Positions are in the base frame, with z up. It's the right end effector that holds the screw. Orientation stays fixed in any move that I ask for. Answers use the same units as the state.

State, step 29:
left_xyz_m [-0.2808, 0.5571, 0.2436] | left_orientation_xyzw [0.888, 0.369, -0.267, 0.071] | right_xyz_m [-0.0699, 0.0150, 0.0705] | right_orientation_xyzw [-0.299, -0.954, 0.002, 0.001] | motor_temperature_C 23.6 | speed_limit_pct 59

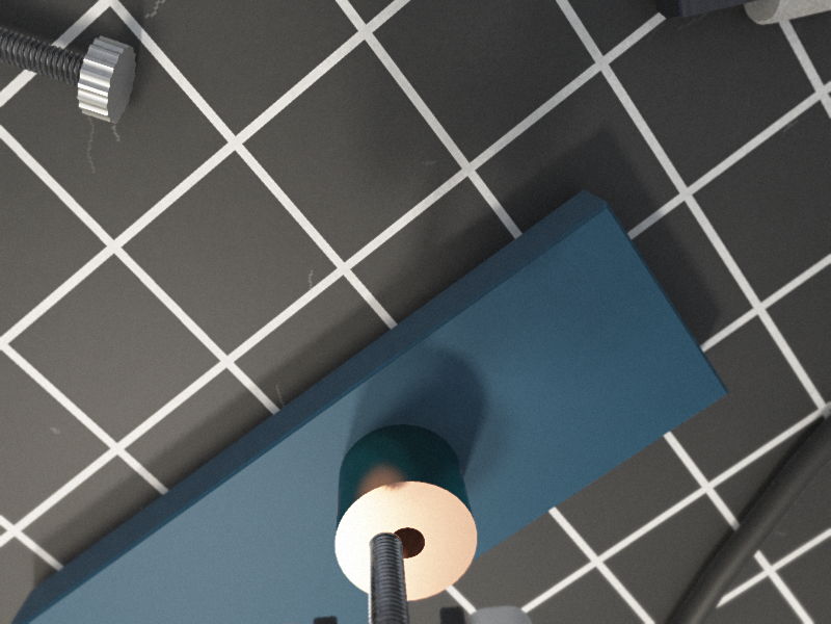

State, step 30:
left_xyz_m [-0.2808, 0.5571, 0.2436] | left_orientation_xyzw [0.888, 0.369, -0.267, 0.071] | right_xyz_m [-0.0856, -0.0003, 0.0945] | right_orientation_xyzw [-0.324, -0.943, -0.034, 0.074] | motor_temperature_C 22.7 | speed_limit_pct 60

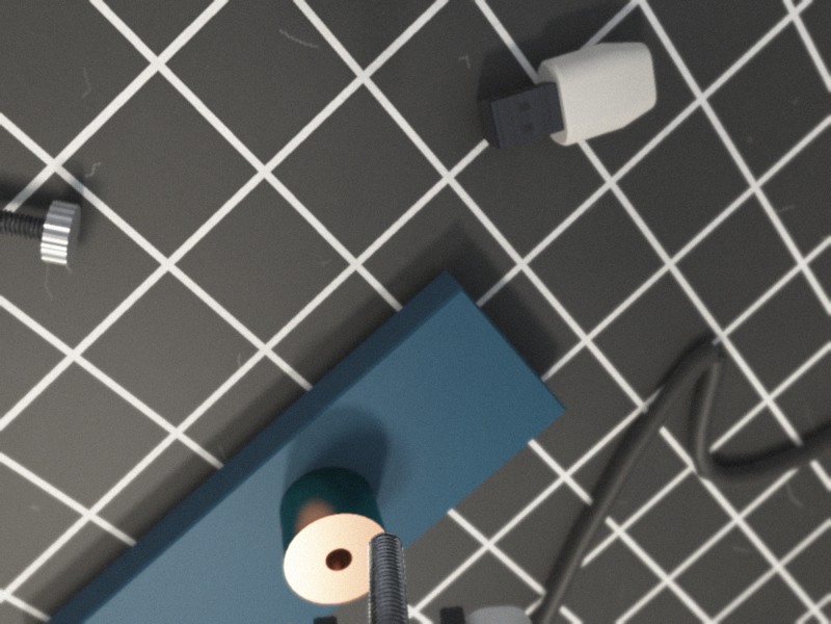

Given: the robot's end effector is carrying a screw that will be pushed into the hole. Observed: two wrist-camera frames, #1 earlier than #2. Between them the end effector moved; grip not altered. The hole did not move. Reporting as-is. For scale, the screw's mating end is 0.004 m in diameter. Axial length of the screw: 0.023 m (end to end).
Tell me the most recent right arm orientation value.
[-0.324, -0.943, -0.034, 0.074]
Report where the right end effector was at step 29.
[-0.0699, 0.0150, 0.0705]
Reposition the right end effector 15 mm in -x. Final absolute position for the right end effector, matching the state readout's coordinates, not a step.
[-0.1006, -0.0003, 0.0945]
